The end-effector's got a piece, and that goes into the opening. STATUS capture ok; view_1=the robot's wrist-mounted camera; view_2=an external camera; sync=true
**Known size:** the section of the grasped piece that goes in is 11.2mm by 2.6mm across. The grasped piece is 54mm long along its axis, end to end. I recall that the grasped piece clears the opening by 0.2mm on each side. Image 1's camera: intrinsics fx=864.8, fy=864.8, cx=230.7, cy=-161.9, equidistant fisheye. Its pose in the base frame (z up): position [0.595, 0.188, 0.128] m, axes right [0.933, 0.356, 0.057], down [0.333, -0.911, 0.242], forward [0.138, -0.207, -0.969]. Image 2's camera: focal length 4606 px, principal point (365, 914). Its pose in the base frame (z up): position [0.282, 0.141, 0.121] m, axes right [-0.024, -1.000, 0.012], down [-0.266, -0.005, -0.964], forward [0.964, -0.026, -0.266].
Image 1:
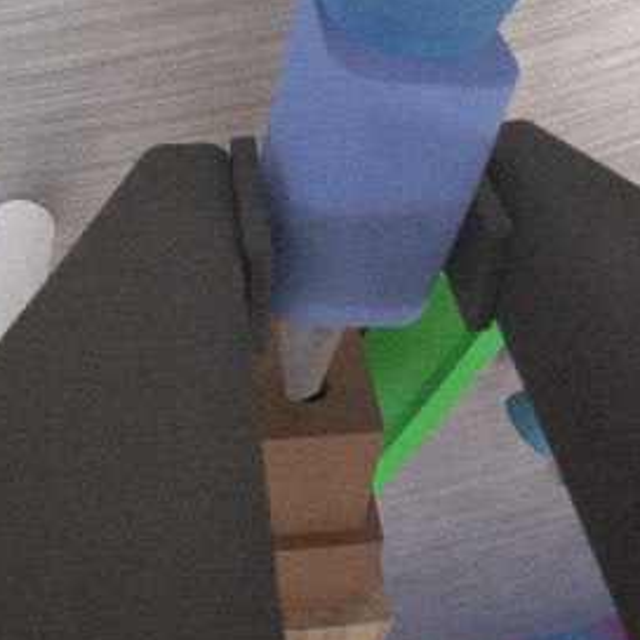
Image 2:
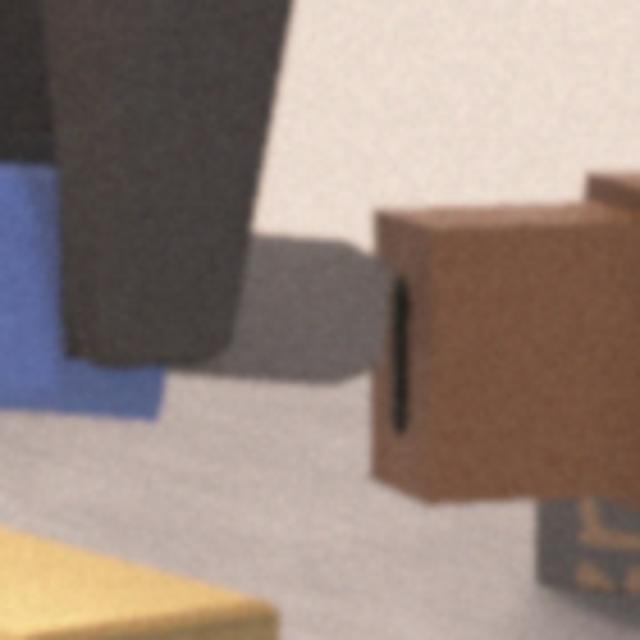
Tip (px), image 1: (292, 368)
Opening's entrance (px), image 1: (303, 356)
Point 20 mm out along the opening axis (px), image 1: (318, 203)
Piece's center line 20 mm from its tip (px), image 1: (341, 224)
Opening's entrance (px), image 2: (400, 356)
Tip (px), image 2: (383, 316)
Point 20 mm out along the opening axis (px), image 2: (149, 368)
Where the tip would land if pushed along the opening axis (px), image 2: (408, 315)
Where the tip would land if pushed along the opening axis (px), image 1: (290, 381)
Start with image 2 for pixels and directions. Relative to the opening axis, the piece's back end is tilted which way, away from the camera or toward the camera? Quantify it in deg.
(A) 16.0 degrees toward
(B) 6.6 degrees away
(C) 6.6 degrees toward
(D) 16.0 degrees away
B
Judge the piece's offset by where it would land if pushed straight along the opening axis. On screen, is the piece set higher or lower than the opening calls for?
higher
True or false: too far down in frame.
False
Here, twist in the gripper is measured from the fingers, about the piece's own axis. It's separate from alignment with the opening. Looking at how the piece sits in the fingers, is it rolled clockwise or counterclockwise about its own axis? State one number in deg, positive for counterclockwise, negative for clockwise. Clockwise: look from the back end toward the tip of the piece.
-0.5
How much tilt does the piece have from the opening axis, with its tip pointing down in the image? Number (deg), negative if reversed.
+6.7
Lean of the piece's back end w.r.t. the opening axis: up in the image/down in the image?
Up
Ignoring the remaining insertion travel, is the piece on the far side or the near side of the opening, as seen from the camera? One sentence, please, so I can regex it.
It is on the near side.
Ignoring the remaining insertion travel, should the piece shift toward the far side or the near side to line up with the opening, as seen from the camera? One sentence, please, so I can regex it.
It should shift toward the far side.
